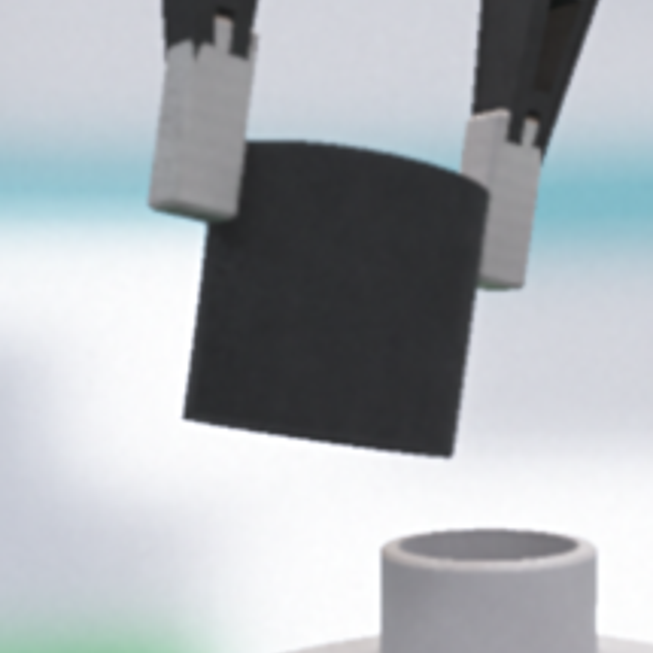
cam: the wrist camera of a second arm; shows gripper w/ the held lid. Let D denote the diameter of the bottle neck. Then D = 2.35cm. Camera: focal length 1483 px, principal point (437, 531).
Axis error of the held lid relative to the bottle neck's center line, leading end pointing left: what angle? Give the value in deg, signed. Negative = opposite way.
+9
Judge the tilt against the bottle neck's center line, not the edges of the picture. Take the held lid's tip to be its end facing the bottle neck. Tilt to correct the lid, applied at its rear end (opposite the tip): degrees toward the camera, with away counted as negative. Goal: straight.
9°
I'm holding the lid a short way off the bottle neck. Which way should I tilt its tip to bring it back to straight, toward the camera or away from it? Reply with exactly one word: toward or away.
away
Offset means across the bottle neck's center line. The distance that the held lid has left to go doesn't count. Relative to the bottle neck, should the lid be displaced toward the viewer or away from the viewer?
Toward the viewer
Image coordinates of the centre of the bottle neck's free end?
(488, 544)
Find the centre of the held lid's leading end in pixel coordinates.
(317, 440)
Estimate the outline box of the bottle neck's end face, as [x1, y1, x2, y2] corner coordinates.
[382, 526, 595, 565]
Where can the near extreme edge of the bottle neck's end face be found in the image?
(495, 565)
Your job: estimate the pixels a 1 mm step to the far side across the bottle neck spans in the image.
1.8
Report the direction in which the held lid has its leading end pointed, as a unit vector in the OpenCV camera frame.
[-0.14, 0.99, 0.02]
